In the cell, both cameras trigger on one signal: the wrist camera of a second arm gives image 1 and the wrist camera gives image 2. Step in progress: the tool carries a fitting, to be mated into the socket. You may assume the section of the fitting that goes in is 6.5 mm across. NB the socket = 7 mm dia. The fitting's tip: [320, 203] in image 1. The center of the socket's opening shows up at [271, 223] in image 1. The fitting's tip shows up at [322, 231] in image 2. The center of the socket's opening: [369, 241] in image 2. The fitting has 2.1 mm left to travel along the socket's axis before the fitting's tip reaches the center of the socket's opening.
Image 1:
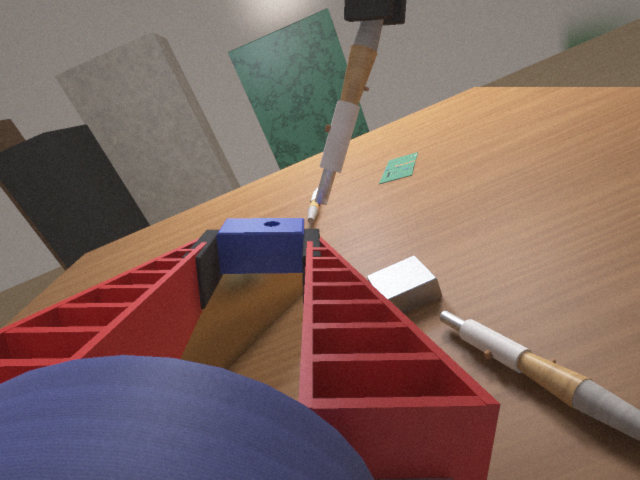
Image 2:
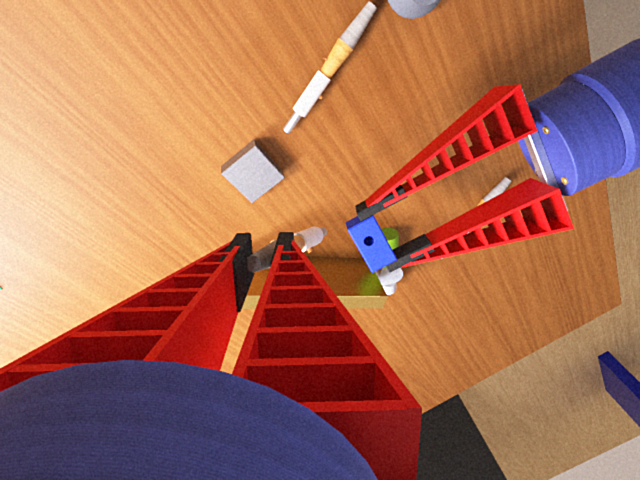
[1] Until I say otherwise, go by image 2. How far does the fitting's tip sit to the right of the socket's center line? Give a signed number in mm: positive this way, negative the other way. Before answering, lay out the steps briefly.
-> Leading end at [322, 231], socket at [369, 241]
Gap along the axis ≈ 2.1 mm
Pushed straight in, it lands at [322, 231]
Its miss has a component of 42.4 px to the left
Scale that way ≈ 1.51 px/mm
Offset = 42.4 / 1.51 = 28.1 mm
=> -28.1
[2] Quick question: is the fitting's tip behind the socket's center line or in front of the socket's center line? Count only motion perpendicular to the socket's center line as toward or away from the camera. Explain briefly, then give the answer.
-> Image 2: leading end at [322, 231], socket at [369, 241]
Image 1: leading end at [320, 203], socket at [271, 223]
Let g be the gap along the axis, d the offset away from image 2's camera, and s the offset to the right in image 2
s ≈ -28.1 mm
In image 2 it looks -17.8 mm out along the axis: 0.34 g + 0.93 d + 0.15 s = -17.8
In image 1 it looks 9.0 mm out along the axis: 0.94 g + 0.12 d - 0.31 s = 9.0
Solving: g = 2.3 mm, d = -15.4 mm
=> in front
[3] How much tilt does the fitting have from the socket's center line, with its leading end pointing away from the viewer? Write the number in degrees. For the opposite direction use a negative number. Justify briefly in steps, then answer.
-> Leading end at [322, 231]
50 mm back along its center line: [296, 243]
If it were straight, that would be at [324, 259]
The difference has a component of 20.3 px toward the viewer
At about 1.78 px/mm, that's 20.3 / 1.78 = 11.4 mm
Its tail end leans asin(11.4 / 50) = 13° that way, so its leading end points away from the viewer
=> 13
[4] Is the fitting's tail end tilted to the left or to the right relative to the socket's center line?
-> left
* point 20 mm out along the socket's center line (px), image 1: [269, 178]
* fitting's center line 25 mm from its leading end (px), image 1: [334, 153]
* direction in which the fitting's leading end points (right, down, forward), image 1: [-0.27, 0.94, 0.18]
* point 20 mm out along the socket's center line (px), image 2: [373, 251]
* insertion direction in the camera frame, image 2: [-0.02, -0.31, 0.95]
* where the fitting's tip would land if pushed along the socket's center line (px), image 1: [320, 207]
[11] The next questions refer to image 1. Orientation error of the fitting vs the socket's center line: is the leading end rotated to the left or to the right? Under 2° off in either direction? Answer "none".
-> left
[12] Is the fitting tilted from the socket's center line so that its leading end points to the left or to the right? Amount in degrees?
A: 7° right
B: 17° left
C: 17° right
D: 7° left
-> B
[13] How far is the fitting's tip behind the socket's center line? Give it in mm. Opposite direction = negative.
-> 22.7
